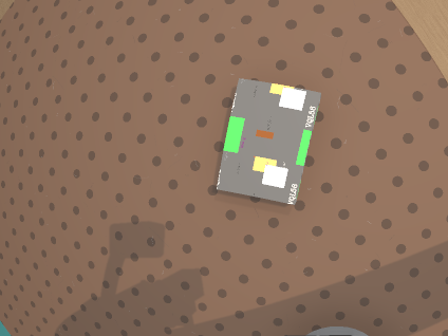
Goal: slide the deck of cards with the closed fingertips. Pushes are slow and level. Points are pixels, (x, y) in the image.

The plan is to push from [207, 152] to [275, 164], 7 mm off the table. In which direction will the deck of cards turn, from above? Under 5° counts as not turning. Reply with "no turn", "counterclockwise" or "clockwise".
counterclockwise

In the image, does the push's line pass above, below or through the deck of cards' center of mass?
Below it

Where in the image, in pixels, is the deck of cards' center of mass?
[268, 140]

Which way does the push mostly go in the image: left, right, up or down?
right
